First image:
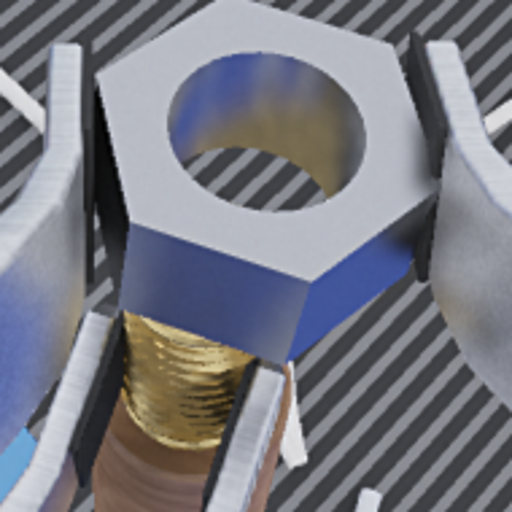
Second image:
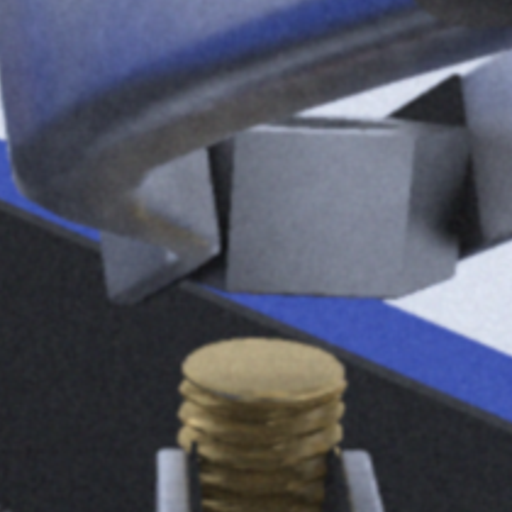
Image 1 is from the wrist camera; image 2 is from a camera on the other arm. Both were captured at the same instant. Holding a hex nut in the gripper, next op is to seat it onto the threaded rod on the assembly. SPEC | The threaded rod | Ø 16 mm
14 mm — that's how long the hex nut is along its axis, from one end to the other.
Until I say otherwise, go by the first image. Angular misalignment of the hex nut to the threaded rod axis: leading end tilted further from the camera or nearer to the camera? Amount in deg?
6.8° nearer
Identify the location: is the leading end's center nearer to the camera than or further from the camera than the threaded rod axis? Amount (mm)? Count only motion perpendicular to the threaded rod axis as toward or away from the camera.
1 mm further
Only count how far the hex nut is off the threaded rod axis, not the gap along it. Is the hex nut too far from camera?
Yes
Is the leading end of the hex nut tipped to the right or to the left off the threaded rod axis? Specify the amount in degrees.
3.2° left
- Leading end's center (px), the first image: [244, 221]
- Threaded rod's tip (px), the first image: [204, 268]
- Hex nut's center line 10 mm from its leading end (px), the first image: [260, 155]
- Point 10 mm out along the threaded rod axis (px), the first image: [209, 218]
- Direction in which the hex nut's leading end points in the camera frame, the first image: [-0.06, 0.56, 0.83]
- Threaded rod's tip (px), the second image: [263, 364]
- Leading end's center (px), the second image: [296, 273]
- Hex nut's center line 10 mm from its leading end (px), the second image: [305, 163]
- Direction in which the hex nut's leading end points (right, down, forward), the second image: [-0.03, 0.94, 0.34]
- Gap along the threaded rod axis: 8 mm
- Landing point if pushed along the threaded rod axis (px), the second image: [291, 359]
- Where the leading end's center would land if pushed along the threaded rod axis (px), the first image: [237, 264]
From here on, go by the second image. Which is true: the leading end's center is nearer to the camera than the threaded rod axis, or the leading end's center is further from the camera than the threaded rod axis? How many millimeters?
2 mm further
